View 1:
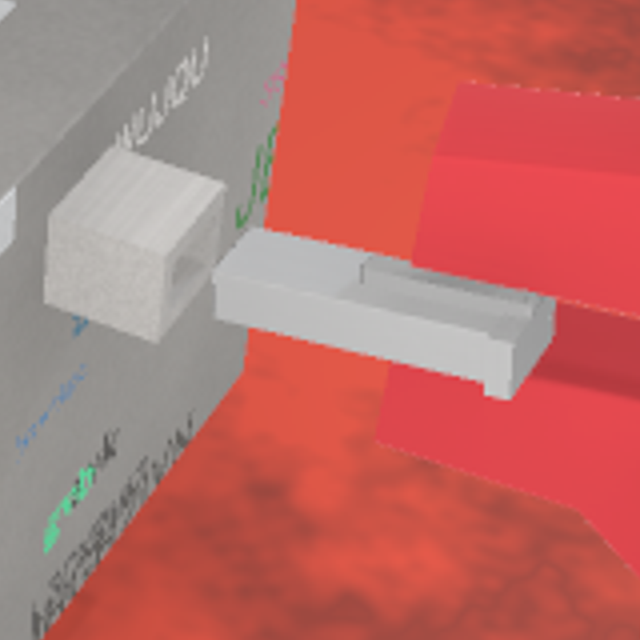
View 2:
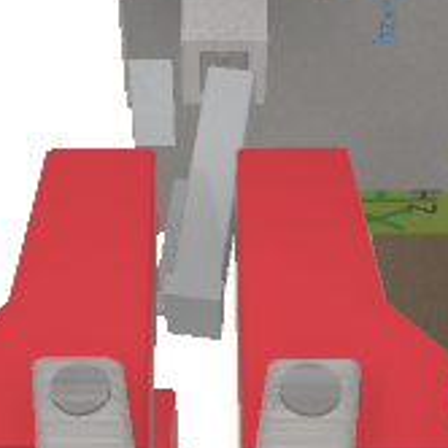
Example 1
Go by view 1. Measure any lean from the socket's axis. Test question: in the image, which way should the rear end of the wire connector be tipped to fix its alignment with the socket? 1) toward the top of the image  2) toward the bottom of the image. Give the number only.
2

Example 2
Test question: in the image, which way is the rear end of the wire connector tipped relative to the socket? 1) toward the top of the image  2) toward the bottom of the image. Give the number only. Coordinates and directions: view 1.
1

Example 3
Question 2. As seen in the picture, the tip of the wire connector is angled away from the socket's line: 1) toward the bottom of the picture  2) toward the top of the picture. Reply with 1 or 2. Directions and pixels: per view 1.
1

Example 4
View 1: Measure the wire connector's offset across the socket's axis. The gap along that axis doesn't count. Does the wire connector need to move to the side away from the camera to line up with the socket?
No

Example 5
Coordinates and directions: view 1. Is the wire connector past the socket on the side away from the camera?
Yes

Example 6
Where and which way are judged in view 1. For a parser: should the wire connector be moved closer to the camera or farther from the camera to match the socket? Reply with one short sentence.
It should be moved closer to the camera.

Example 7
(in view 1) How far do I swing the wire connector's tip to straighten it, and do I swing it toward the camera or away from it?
6.9°, toward the camera
